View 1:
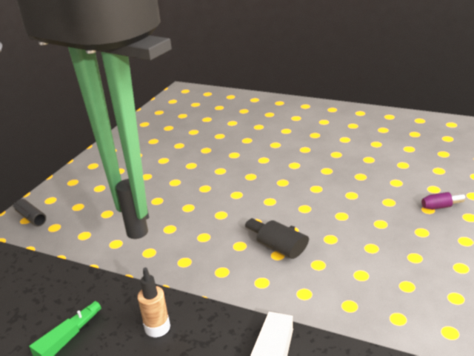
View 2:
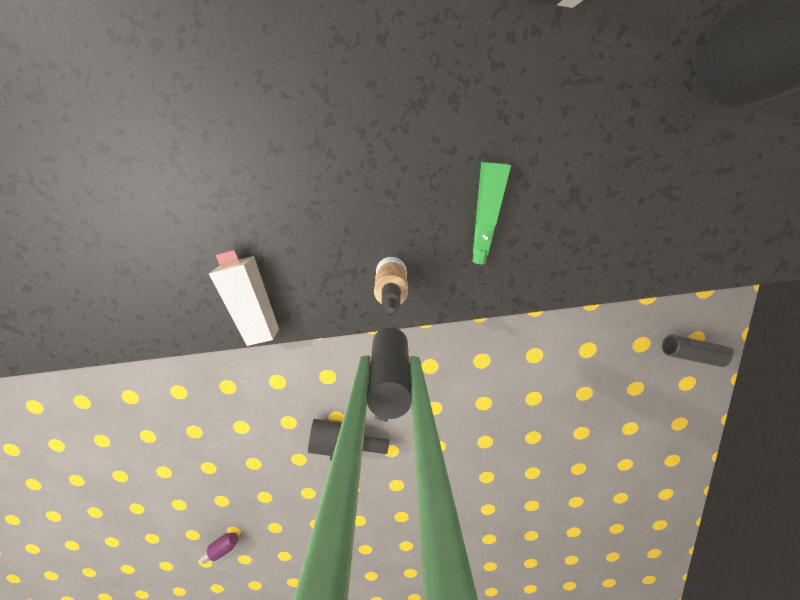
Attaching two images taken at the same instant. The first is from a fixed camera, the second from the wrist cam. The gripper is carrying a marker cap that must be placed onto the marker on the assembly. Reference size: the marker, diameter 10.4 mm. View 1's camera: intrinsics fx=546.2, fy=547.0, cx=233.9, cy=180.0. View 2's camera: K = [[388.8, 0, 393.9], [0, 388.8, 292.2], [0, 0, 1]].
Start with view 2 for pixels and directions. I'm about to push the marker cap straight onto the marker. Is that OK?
Yes. It's lined up and straight, so push it straight on.
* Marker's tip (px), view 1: (145, 268)
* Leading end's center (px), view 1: (137, 232)
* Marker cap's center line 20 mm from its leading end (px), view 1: (132, 207)
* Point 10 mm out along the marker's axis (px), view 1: (142, 257)
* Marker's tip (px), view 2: (390, 310)
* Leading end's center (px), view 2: (390, 342)
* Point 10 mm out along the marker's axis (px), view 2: (390, 319)
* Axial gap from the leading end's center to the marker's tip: 31 mm
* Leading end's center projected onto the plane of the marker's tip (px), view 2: (390, 310)
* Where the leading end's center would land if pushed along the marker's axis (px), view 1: (145, 268)
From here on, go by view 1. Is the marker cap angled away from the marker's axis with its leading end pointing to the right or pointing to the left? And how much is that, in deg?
0°
